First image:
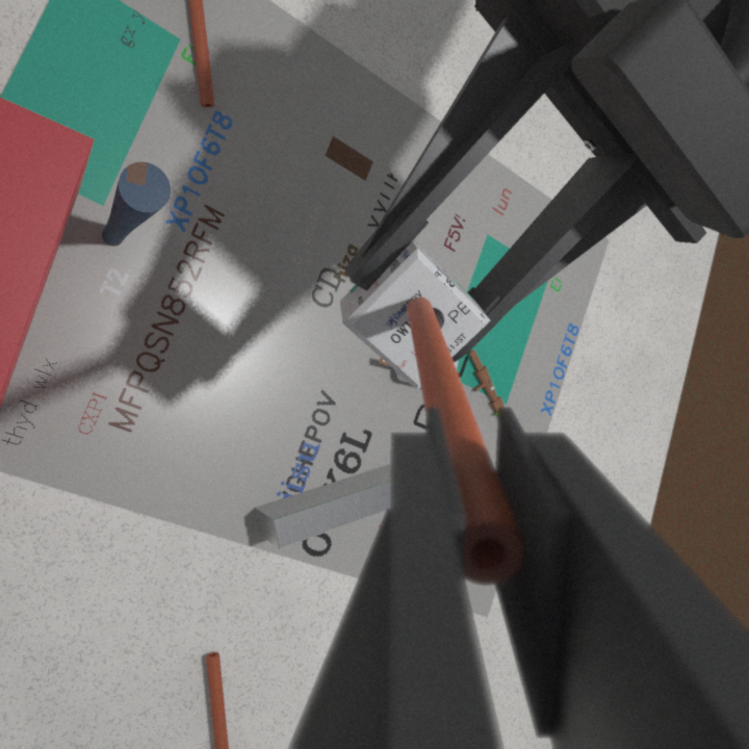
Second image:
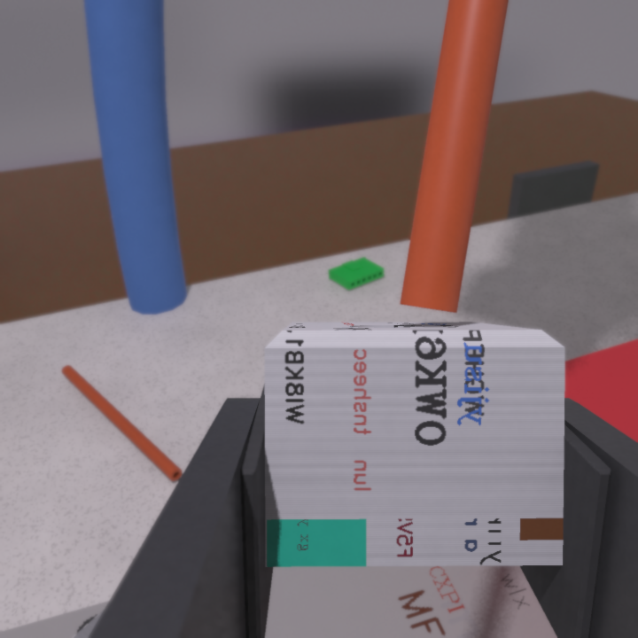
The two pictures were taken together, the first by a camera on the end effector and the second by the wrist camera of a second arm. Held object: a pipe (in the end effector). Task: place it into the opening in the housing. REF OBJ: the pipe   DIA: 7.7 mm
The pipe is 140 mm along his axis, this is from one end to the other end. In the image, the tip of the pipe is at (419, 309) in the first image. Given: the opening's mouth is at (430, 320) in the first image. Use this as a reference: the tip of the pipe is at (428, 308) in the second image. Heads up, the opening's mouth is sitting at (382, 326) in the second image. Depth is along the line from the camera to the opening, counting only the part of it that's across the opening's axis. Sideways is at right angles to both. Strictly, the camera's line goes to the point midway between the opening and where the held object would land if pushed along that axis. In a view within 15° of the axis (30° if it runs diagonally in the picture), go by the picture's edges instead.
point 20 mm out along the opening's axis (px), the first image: (442, 342)
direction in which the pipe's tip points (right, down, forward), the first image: [0.01, -0.28, 0.96]
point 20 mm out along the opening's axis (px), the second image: (382, 177)
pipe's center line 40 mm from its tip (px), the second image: (477, 8)
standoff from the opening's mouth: 0.0024 m
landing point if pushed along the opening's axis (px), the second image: (428, 326)
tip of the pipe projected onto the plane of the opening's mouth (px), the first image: (418, 306)
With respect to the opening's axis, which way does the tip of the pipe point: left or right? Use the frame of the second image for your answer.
left
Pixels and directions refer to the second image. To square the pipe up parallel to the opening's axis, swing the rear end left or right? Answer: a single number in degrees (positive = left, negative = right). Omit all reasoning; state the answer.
9
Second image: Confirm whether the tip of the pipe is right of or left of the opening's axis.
right
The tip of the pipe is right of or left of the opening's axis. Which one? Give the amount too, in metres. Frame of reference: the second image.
right, 0.0061 m
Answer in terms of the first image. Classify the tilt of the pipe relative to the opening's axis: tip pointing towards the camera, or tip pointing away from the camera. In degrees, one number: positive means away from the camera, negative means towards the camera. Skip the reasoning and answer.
9
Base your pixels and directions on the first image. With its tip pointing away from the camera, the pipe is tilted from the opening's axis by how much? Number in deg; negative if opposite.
9
